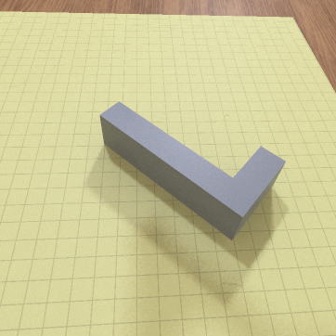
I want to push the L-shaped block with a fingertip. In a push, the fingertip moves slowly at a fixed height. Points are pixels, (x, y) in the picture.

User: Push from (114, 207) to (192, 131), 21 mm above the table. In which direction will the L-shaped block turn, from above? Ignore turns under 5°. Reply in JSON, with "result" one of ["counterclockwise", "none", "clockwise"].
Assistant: {"result": "clockwise"}
